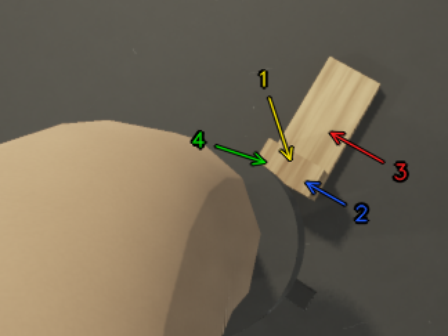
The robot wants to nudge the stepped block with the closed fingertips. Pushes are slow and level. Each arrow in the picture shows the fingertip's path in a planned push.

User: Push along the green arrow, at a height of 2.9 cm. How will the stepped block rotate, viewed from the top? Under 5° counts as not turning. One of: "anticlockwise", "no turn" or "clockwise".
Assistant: anticlockwise
